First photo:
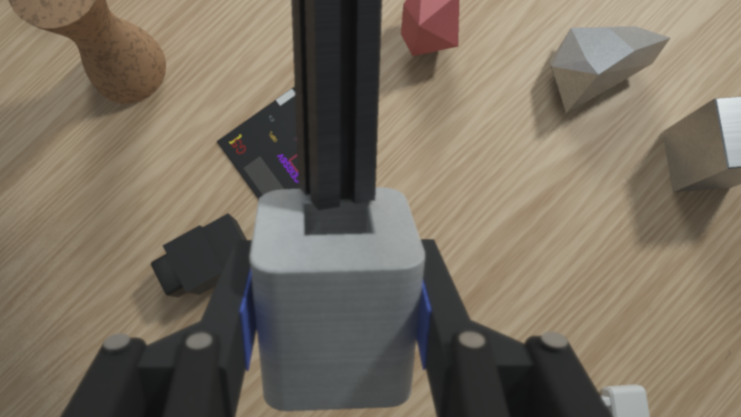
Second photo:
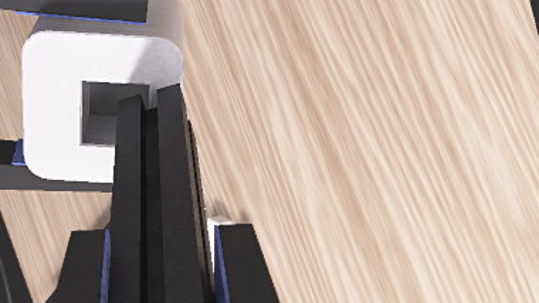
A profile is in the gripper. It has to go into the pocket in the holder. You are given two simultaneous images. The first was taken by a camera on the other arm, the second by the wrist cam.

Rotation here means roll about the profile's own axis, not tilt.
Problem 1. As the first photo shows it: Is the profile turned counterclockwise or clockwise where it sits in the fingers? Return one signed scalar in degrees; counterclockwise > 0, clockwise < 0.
14

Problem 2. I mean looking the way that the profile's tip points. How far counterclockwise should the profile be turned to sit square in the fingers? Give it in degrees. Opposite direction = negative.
-14

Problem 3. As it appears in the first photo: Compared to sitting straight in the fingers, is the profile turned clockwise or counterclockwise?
Counterclockwise

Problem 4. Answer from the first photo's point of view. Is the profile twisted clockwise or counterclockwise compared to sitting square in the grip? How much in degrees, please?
Counterclockwise, 14°

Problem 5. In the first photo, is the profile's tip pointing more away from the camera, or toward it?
Away
